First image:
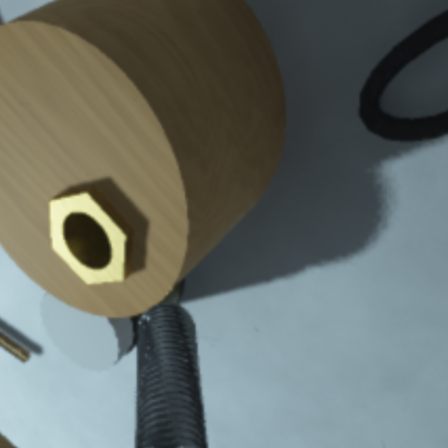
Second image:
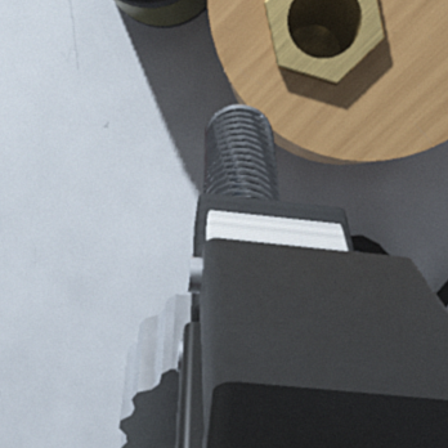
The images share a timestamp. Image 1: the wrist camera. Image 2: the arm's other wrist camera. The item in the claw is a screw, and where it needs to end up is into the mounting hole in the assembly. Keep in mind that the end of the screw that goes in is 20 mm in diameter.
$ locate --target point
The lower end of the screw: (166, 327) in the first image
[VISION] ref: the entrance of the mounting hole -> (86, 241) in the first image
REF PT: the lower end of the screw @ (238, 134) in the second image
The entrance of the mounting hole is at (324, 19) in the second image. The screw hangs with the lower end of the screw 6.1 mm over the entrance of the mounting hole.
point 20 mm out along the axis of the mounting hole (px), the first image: (51, 271)
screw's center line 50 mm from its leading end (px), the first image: (169, 418)
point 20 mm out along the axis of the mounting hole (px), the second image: (330, 3)
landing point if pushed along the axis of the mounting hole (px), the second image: (239, 135)
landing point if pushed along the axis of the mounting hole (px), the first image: (175, 318)
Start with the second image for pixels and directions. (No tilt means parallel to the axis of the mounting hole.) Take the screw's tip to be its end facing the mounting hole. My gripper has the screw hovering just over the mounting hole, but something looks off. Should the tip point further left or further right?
Further right.
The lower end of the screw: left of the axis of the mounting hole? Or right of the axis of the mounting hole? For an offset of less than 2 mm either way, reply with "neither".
left
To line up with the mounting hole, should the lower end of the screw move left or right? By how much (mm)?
right, 24 mm
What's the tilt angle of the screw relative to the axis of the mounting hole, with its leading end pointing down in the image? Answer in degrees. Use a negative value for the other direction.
-33
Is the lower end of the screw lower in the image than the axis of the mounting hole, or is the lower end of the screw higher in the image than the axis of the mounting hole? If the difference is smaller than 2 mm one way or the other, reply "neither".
lower
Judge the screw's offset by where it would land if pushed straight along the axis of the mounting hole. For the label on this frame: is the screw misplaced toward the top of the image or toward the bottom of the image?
Bottom
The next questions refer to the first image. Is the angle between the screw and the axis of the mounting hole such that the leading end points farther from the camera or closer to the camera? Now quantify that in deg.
farther, 28°
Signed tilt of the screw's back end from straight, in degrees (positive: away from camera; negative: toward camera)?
-28°
